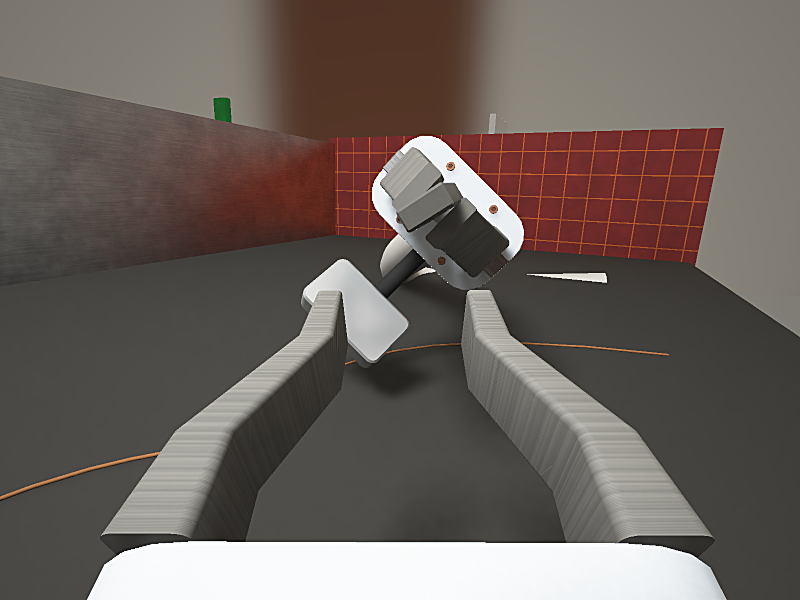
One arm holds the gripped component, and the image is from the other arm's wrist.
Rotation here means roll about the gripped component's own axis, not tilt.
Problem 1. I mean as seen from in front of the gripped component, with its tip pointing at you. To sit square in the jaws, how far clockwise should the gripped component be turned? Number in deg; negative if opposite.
-14

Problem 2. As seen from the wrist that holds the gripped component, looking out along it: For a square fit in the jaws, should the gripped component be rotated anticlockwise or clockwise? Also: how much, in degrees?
clockwise, 14°
